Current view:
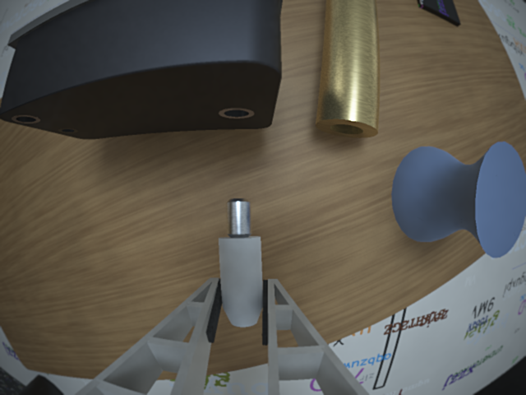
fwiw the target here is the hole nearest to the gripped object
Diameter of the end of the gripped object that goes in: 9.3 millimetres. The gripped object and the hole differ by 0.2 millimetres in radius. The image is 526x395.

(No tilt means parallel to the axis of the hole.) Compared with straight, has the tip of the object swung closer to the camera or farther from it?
farther
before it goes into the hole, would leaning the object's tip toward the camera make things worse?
no
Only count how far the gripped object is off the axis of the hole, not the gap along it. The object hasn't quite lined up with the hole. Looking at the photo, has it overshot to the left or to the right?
It has overshot to the right.
